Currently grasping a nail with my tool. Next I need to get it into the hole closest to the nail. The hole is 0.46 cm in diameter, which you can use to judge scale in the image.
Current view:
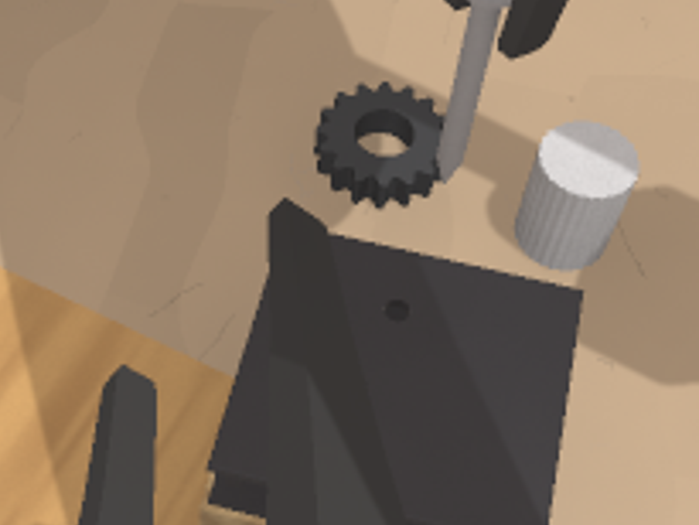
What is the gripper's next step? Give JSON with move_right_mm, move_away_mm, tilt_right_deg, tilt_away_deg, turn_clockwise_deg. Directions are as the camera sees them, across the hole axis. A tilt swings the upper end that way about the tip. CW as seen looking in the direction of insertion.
{"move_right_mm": -2.8, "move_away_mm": 2.0, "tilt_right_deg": 0, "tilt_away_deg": 0, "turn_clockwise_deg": 0}
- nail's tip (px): [444, 182]
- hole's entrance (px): [397, 310]
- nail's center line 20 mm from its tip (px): [466, 89]
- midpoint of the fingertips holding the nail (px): [489, 25]
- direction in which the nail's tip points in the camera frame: [-0.01, 0.53, 0.85]
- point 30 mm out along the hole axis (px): [419, 208]
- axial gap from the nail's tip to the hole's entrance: 40 mm
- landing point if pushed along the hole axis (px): [410, 323]
